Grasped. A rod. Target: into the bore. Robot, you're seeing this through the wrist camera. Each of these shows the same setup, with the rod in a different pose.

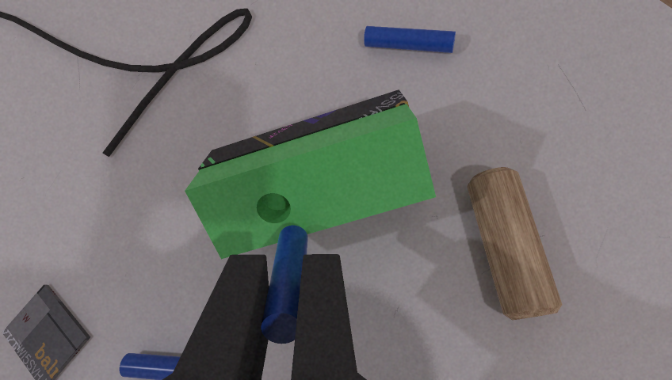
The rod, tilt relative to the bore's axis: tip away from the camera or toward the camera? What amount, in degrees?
Away, 0.8°
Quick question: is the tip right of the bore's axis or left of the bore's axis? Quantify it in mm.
Right, 6.9 mm
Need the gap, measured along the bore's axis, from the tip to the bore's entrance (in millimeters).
4.4 mm

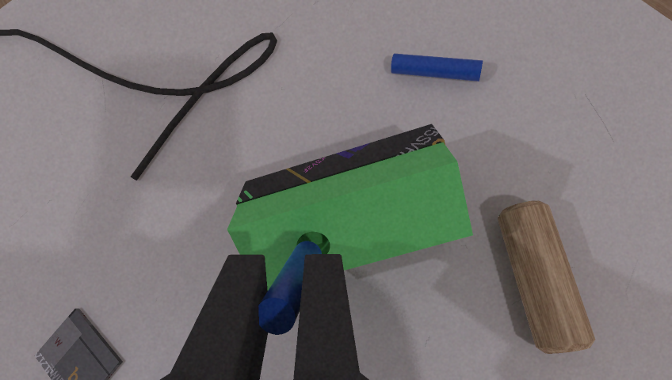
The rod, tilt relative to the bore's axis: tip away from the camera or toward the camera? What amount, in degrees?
Away, 13.4°
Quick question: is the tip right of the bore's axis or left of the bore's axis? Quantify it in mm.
Left, 1.4 mm
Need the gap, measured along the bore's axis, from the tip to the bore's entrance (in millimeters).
2.4 mm

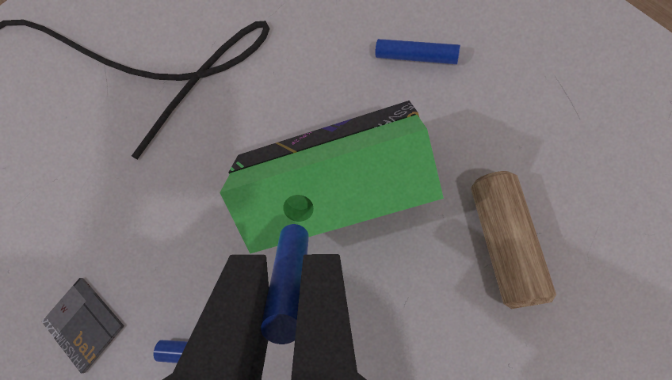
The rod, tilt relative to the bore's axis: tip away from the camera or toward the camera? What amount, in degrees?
0.0°
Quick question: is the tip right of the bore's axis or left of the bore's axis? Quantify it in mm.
0.0 mm
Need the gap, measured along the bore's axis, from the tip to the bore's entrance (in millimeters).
16.5 mm

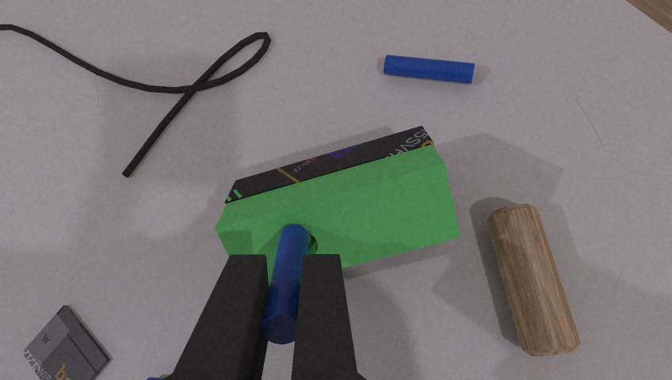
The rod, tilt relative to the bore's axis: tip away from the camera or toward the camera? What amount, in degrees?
0.0°
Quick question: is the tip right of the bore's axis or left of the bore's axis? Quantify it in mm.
Left, 2.2 mm
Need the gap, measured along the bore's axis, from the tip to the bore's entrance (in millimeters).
1.7 mm

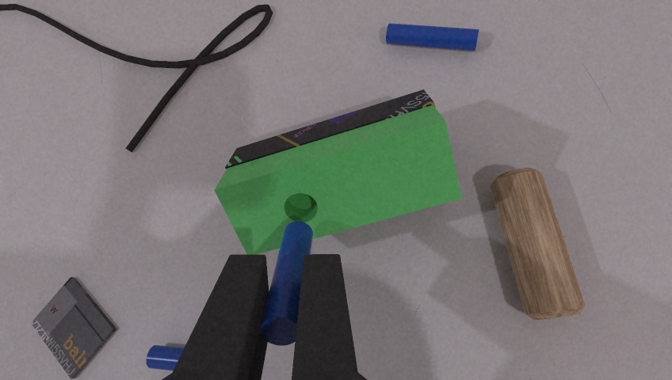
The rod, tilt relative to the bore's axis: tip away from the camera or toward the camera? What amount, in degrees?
Toward, 1.8°
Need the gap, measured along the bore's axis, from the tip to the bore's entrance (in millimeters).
6.1 mm

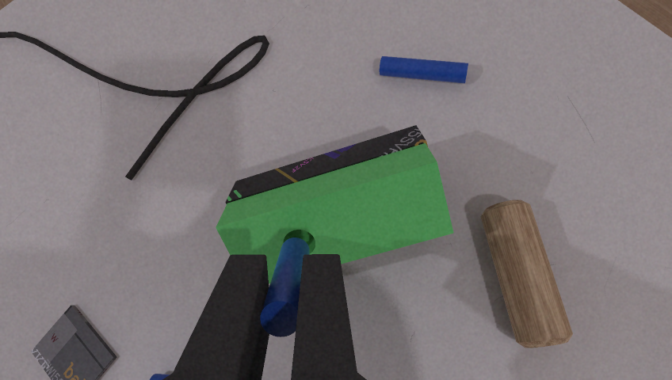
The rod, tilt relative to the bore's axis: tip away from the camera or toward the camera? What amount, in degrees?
Away, 11.2°
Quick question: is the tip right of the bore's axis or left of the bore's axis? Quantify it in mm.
Left, 0.9 mm
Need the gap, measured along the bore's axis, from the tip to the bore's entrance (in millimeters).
5.8 mm

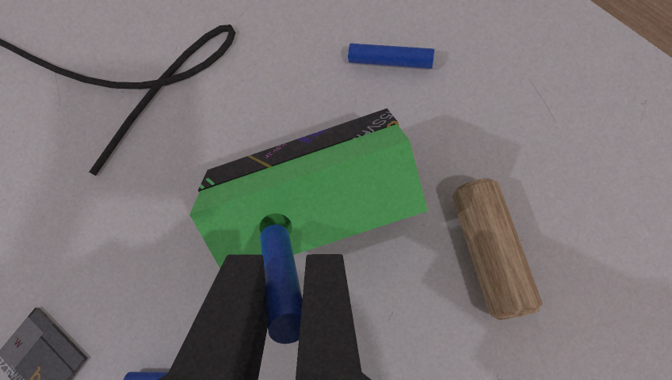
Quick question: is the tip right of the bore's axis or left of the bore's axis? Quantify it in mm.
Left, 0.1 mm
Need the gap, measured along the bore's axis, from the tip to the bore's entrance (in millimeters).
7.4 mm

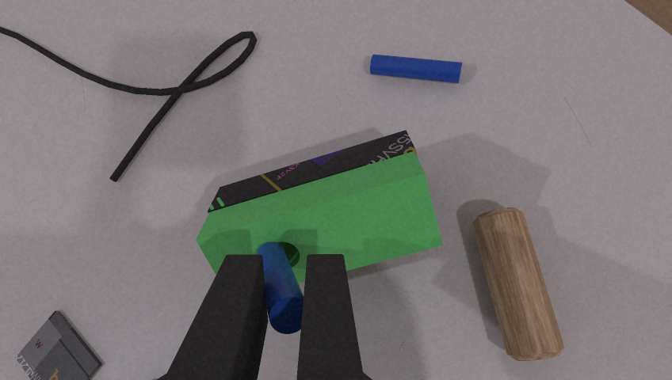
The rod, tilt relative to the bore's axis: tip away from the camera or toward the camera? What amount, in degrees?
Away, 18.3°
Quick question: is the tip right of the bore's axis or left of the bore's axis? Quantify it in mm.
Left, 3.4 mm
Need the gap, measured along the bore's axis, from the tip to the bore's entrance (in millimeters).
1.6 mm
